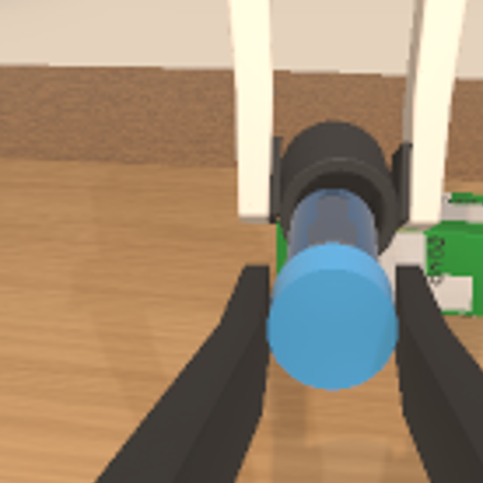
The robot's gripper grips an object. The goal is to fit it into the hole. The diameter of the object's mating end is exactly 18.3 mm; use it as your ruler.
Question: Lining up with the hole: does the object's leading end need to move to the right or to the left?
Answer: Right
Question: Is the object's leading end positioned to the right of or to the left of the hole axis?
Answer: Left
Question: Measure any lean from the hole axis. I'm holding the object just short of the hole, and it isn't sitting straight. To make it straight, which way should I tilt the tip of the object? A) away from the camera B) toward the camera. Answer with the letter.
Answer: B
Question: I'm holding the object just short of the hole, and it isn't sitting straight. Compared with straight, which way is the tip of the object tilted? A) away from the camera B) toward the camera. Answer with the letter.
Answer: A
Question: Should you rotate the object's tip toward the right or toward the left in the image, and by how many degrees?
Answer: Toward the left, 2°
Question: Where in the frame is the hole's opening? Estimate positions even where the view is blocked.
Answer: [339, 216]
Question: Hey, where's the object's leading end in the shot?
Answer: [332, 228]
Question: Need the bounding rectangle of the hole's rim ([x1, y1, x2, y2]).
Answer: [295, 173, 384, 258]
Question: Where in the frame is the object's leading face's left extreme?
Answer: [294, 233]
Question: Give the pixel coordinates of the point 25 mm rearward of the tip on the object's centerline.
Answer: [332, 265]
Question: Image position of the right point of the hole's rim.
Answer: [383, 210]
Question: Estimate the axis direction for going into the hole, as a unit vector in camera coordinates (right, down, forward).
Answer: [-0.04, -0.37, 0.93]
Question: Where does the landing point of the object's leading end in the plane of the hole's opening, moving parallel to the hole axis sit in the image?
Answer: [331, 216]
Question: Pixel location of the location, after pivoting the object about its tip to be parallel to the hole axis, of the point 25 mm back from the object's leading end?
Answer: [337, 270]
